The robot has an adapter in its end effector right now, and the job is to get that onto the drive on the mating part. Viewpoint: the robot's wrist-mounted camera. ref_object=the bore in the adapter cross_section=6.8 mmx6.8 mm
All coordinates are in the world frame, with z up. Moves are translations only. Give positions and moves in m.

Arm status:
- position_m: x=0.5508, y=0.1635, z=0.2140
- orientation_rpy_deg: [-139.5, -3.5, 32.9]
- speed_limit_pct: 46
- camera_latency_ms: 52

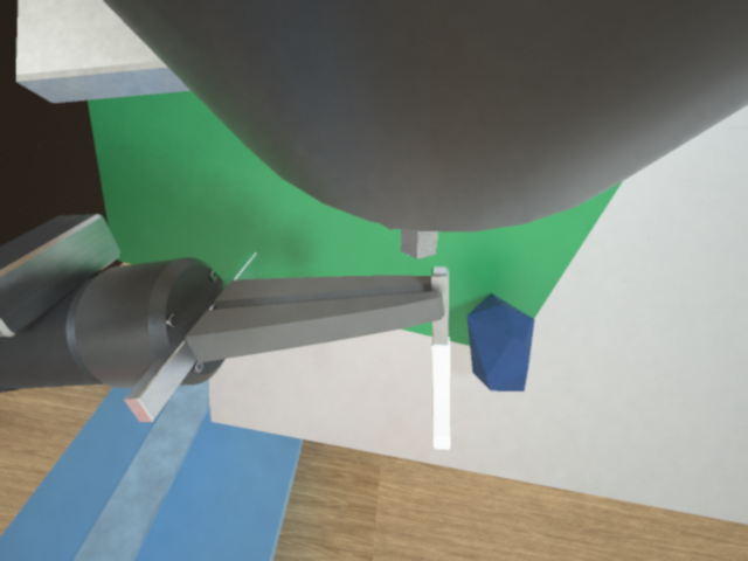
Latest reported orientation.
[-139.5, -3.5, 32.9]
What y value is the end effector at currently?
0.1635
